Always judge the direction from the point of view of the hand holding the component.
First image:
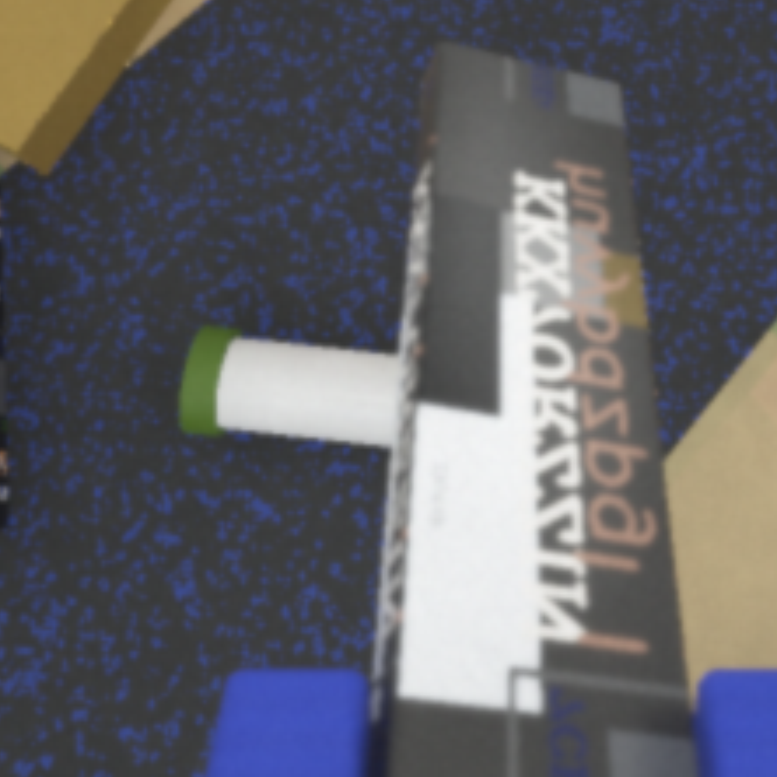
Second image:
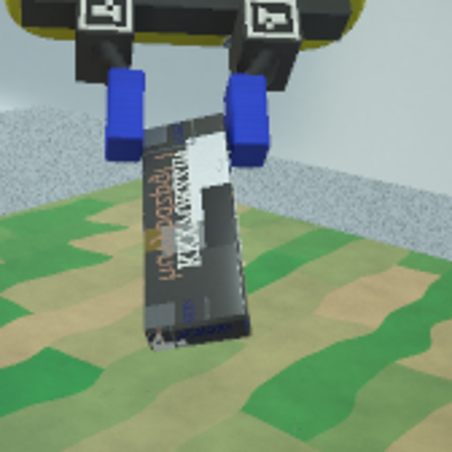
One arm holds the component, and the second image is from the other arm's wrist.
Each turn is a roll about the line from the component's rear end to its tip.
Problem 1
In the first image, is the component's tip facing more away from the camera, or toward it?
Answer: away
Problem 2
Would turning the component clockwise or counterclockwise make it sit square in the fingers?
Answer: counterclockwise
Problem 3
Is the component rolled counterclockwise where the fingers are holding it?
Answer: no
